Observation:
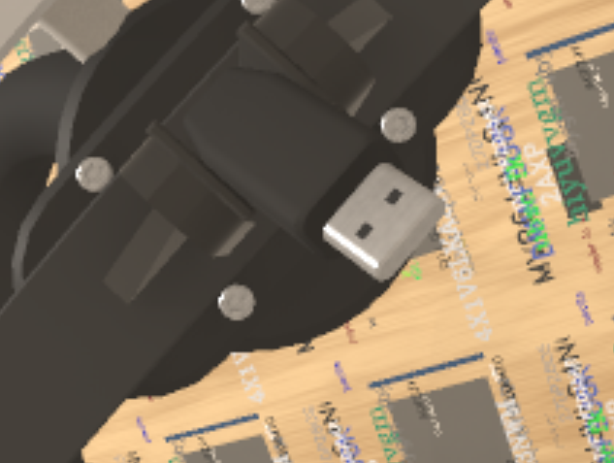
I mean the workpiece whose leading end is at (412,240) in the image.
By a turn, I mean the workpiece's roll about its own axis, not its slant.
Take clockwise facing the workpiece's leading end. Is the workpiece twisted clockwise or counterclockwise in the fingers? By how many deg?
Clockwise, 1°
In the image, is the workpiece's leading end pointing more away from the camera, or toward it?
Toward
